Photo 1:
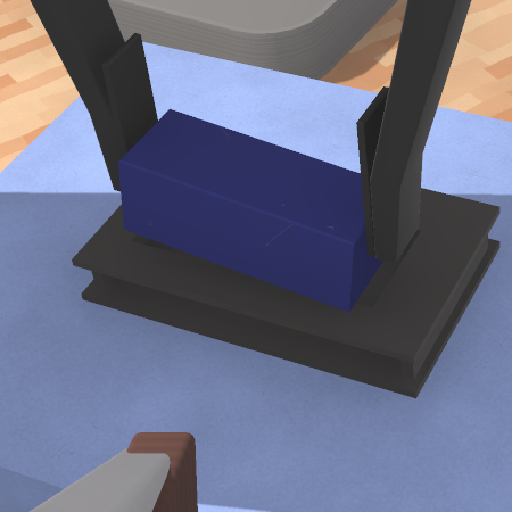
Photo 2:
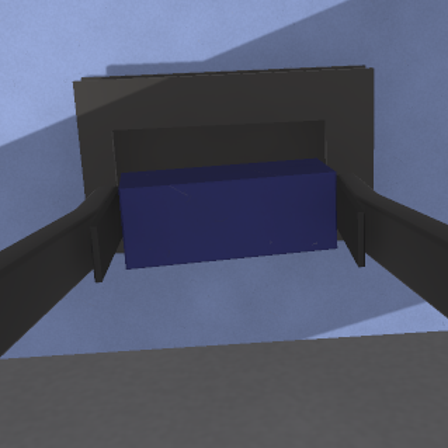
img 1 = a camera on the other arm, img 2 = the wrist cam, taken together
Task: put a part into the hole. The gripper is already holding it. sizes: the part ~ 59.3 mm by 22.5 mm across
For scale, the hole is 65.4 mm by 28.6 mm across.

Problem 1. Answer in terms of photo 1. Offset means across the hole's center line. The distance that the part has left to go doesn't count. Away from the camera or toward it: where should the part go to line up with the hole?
Away from it

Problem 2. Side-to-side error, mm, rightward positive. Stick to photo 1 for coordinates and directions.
-5 mm

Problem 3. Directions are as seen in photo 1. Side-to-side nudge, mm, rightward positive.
5 mm

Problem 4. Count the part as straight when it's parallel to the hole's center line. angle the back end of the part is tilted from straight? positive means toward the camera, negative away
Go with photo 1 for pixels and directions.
+3°

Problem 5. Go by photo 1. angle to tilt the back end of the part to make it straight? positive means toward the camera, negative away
-3°

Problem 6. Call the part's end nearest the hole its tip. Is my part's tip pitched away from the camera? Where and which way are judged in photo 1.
Yes.

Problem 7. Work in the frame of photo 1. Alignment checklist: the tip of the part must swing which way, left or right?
right
